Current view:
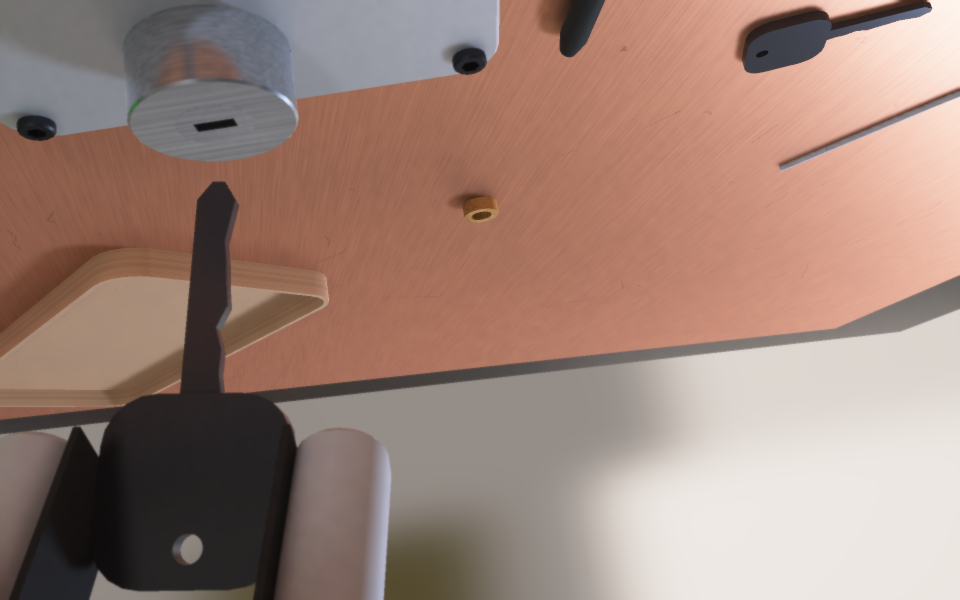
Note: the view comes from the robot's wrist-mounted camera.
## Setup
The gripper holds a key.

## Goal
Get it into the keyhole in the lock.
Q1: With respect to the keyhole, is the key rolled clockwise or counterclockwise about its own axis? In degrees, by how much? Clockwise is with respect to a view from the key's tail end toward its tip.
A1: Clockwise, 1°
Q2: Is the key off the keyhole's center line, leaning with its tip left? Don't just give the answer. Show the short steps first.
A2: Tip at [221, 184]
50 mm back along its center line: [193, 519]
If it were straight, that would be at [250, 514]
The difference has a component of 57.4 px left
At about 7.65 px/mm, that's 57.4 / 7.65 = 7.5 mm
Its tail end leans asin(7.5 / 50) = 9° that way, so its tip points right
=> No
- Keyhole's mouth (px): [215, 124]
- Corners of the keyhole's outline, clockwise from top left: [192, 124], [233, 117], [238, 125], [198, 131]
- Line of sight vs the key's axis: 67°
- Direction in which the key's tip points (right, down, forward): [-0.01, -0.96, 0.28]
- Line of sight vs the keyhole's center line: 61°
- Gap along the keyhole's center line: 10.3 mm
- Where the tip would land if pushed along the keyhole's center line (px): [215, 124]
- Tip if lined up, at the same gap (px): [221, 184]
